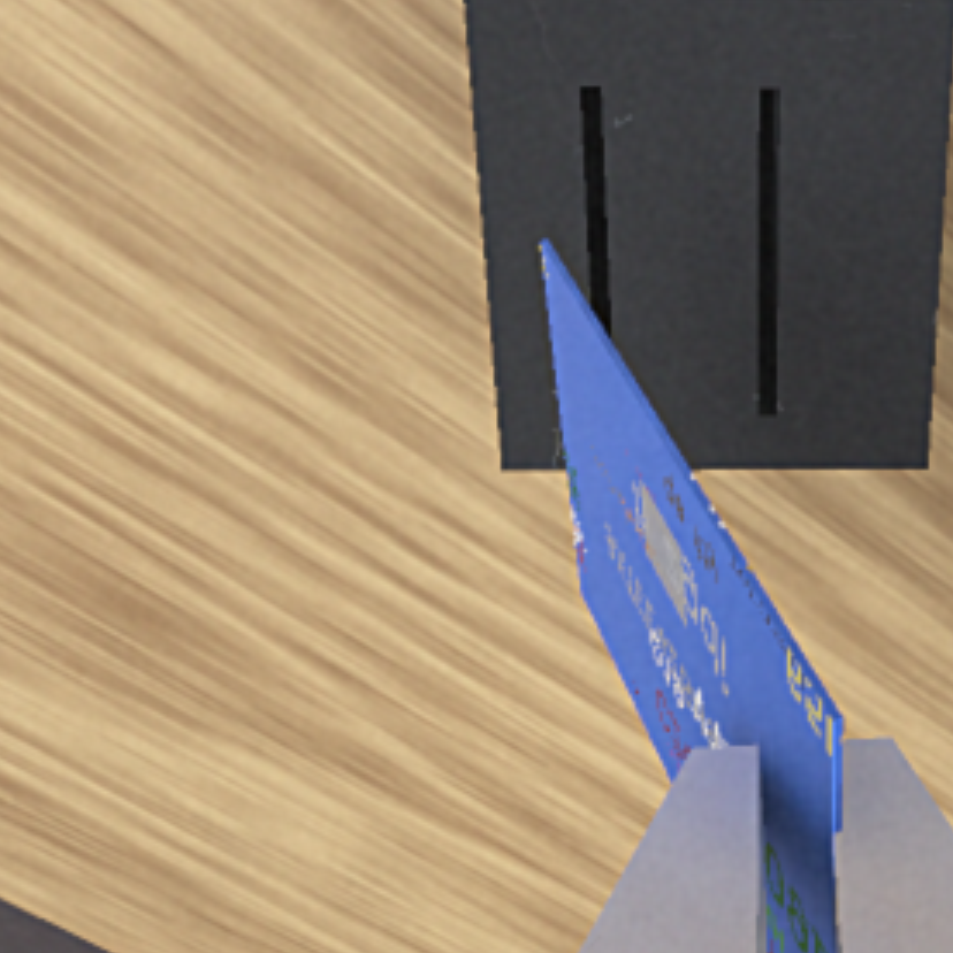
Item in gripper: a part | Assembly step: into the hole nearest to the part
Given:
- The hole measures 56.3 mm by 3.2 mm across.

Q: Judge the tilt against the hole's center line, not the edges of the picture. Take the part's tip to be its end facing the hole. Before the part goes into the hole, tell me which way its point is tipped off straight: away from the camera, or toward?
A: Toward

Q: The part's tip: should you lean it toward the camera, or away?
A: away

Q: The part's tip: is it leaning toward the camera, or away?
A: toward

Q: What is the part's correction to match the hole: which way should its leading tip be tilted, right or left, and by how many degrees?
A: Right, 21.3 degrees

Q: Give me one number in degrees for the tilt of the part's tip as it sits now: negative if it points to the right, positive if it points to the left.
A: +21.3°

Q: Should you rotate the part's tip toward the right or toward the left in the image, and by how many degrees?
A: Toward the right, 21.3°

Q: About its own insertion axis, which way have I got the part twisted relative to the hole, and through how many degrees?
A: Counterclockwise, through 3.0 degrees.
